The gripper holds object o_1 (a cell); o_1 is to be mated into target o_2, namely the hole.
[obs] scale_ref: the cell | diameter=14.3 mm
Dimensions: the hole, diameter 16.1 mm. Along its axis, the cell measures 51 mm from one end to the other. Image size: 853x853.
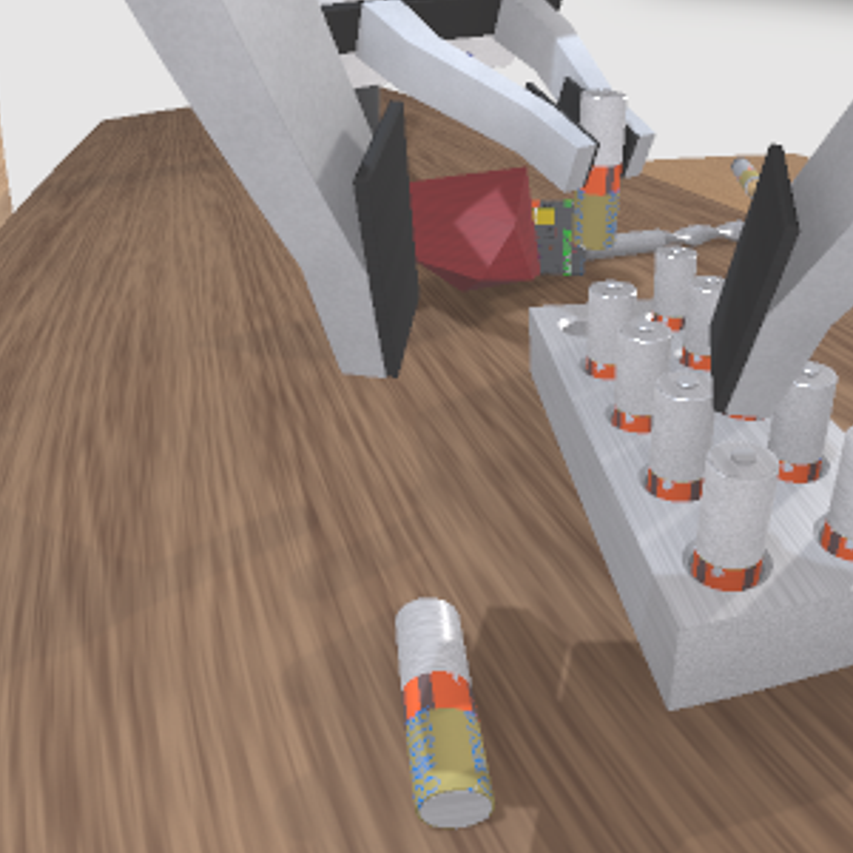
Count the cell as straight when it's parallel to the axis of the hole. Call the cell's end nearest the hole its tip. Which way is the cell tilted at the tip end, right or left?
Left
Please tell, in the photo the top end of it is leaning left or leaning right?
right
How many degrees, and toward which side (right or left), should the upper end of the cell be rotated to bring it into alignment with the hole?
2° to the left
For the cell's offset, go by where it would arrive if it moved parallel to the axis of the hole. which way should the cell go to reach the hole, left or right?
left
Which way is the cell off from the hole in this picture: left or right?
right
